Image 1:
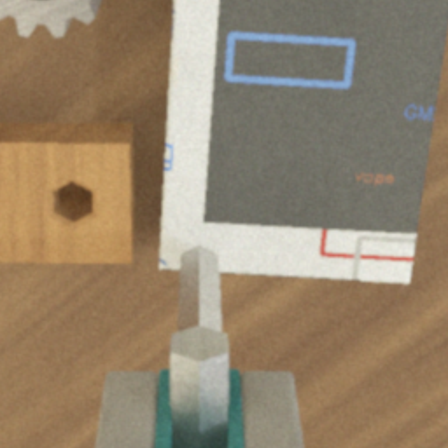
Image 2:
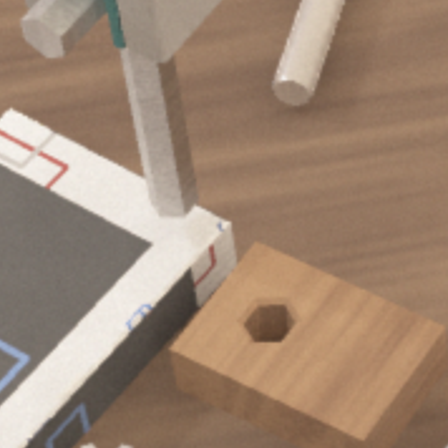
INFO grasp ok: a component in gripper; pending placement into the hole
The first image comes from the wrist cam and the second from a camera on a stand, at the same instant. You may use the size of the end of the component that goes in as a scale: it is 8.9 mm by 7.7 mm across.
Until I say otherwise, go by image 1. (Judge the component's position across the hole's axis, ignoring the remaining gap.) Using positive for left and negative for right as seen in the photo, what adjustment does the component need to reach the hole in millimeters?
+27.0 mm
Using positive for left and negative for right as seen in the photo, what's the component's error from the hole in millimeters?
-27.0 mm
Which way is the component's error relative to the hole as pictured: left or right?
Right
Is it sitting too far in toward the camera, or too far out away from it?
Too far out away from it
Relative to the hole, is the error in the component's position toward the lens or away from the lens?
Away from the lens
